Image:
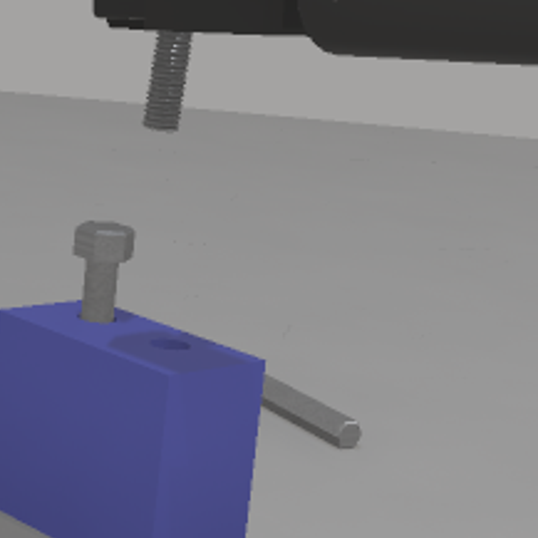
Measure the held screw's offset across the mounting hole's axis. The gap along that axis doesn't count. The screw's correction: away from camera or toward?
Away from the camera.
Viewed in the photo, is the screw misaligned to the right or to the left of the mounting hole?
Left
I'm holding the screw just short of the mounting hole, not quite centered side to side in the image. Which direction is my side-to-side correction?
Rightward.
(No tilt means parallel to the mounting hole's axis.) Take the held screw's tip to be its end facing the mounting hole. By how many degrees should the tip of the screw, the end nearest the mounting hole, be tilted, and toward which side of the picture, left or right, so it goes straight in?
3° to the right
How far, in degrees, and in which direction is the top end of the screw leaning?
3° to the right
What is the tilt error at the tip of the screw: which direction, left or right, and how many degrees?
Left, 3°
